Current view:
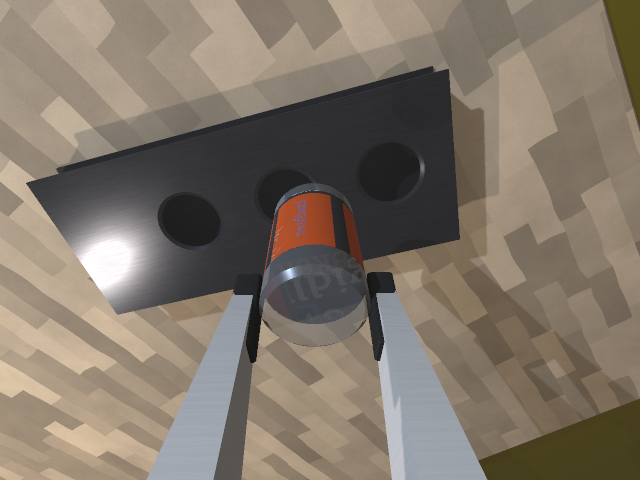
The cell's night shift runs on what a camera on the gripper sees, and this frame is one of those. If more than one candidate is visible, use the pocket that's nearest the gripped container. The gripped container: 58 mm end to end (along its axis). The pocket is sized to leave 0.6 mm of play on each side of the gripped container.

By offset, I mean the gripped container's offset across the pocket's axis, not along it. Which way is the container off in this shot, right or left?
It's off to the right.

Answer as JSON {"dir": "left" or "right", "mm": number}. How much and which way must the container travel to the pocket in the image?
{"dir": "left", "mm": 13.8}

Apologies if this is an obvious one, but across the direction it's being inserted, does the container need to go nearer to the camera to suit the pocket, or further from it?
further

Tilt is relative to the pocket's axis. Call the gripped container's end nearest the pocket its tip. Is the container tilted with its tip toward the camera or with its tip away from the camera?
It's tilted 4.2° with its tip toward the camera.
